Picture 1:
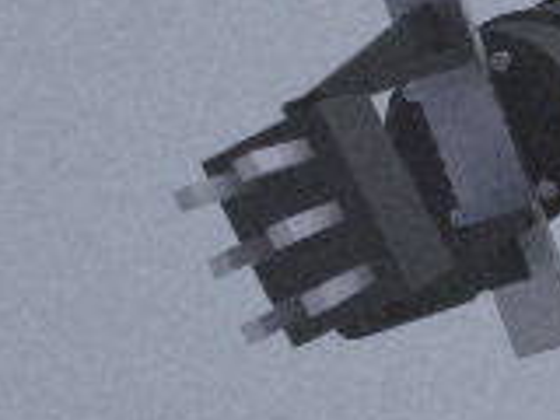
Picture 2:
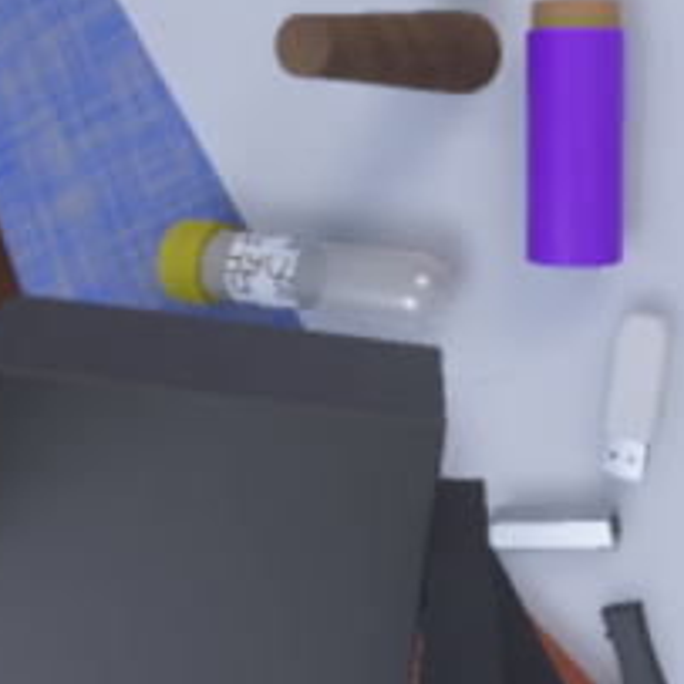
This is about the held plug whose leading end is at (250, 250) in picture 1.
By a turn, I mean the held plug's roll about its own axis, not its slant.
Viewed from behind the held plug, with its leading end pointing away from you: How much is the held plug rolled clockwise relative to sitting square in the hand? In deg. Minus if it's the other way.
7
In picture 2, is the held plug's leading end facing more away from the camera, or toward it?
Away
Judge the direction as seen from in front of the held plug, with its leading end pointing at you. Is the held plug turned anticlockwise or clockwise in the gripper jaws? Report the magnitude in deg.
7° anticlockwise
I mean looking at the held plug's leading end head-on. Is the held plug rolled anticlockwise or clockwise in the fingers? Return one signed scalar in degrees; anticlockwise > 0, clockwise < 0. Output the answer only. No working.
7
